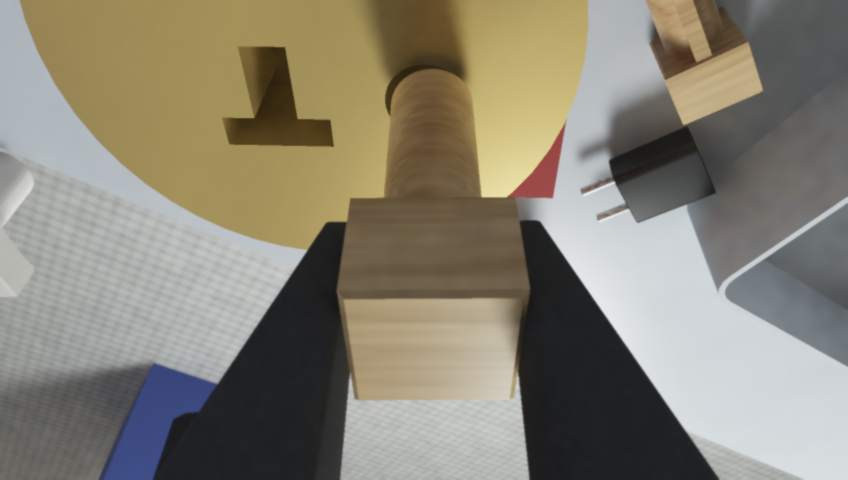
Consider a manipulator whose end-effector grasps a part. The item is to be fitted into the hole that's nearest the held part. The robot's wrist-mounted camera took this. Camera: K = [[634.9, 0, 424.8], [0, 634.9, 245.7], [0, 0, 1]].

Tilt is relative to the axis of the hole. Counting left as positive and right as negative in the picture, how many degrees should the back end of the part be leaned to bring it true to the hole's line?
2°
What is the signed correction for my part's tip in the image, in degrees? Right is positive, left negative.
2°
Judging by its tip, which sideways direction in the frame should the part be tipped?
Right
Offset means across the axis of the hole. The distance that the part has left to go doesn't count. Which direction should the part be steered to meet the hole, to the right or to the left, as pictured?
It should be steered to the left.
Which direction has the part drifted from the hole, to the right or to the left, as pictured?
It has drifted to the right.
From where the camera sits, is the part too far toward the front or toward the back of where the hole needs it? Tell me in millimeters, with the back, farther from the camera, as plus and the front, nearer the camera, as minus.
-1 mm
